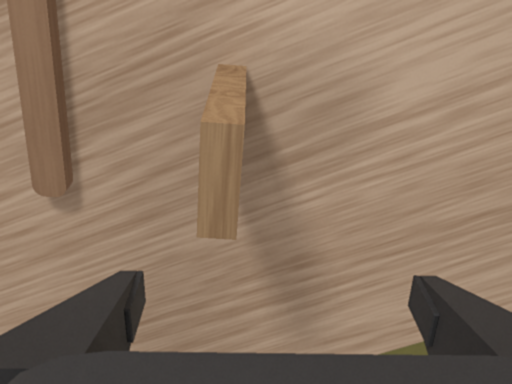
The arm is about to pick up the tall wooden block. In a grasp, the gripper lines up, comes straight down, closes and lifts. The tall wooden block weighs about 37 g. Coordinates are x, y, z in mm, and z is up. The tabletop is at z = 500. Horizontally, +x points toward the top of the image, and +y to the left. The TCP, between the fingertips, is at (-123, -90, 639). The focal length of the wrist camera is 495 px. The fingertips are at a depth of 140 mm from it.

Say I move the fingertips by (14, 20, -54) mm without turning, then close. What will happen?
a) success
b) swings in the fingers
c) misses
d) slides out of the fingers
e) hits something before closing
a

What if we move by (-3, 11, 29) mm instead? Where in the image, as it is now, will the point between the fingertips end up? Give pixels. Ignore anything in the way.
(236, 371)

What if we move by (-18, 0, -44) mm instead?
(271, 258)
